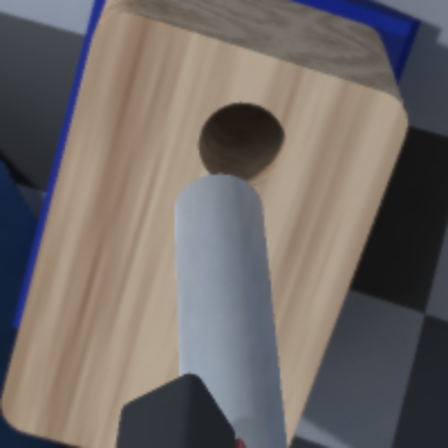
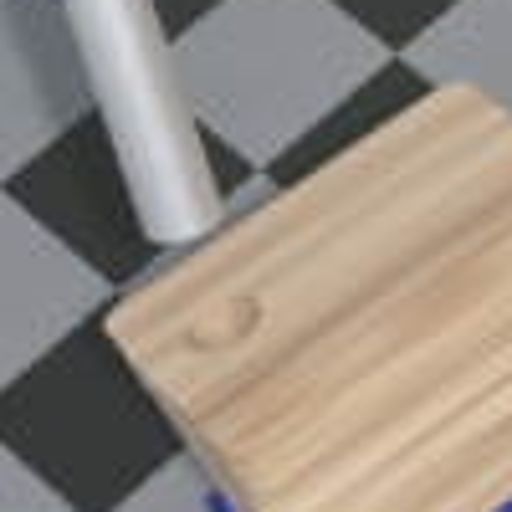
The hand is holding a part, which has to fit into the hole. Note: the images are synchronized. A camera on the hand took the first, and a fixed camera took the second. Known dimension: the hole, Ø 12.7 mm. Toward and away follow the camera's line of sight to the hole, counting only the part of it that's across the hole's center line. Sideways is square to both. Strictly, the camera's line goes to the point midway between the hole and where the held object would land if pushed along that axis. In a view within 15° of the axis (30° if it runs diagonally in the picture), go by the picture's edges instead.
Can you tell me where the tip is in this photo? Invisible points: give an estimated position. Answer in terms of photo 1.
(218, 207)
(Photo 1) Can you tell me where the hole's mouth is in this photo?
(242, 146)
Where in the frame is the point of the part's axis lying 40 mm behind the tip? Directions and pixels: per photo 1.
(232, 414)
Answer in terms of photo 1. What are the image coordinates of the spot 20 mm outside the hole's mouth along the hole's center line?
(242, 192)
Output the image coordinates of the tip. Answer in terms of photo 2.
(187, 229)
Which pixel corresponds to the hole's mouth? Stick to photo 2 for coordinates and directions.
(222, 324)
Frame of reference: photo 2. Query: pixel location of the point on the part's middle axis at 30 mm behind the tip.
(123, 47)
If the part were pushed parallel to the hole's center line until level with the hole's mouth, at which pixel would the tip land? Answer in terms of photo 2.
(246, 318)
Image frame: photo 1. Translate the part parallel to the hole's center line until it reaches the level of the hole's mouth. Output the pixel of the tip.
(220, 162)
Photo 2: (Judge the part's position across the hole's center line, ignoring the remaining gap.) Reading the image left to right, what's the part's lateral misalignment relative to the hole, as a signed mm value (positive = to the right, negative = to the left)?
+3 mm
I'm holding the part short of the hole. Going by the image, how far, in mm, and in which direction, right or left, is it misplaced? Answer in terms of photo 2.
3 mm, right
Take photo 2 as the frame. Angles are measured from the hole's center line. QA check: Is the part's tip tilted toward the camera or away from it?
The tip is tilted 9° toward the camera.
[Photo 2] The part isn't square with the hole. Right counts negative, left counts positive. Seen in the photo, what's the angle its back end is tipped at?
-13°
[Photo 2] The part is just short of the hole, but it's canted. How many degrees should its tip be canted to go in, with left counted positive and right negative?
-13°
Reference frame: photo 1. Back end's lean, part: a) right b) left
a
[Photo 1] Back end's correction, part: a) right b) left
b
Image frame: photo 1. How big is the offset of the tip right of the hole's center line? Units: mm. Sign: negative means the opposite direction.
-3
